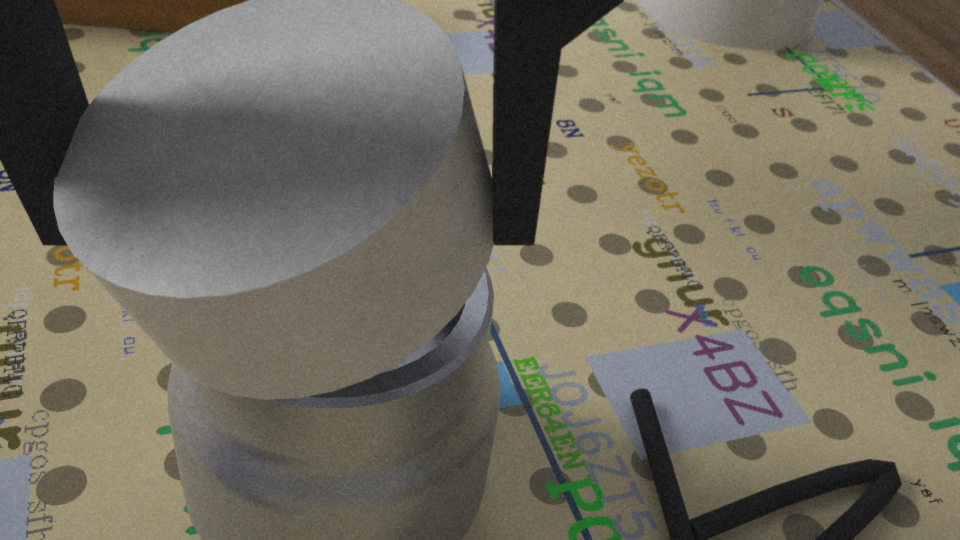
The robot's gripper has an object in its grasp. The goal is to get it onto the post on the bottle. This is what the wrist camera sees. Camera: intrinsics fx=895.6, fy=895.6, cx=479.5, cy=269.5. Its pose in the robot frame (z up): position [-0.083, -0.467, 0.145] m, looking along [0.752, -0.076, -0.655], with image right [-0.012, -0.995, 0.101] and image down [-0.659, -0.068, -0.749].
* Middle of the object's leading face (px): (317, 237)
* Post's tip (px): (338, 281)
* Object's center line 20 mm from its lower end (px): (268, 145)
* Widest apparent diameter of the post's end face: 307 px
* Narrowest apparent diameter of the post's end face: 205 px
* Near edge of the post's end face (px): (341, 397)
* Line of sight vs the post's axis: 48 degrees
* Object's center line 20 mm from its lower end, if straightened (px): (315, 125)
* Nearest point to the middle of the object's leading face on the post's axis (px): (338, 234)
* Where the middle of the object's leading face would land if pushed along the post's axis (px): (318, 285)
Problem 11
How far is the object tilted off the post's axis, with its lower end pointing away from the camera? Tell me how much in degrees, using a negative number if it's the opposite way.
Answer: 10
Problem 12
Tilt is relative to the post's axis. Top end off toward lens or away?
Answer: toward
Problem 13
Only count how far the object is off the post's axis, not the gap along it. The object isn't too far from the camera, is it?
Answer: No, it isn't.
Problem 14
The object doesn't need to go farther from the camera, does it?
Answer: Yes, it does.
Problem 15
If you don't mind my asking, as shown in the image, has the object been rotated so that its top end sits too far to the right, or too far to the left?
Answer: Its top end sits 18° too far to the left.
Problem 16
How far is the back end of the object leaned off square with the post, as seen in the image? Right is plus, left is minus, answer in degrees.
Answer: -18°
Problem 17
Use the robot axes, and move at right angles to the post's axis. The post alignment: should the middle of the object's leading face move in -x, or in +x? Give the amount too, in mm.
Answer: +x, 1.0 mm
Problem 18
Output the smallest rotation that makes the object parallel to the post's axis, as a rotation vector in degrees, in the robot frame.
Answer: [17, 12, 0]
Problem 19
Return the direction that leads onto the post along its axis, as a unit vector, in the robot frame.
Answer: [0.00, 0.00, -1.00]
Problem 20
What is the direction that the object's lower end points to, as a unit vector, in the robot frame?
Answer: [0.20, -0.29, -0.94]
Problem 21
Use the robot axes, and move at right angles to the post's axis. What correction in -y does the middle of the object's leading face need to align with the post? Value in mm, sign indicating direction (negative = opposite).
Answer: 2.9
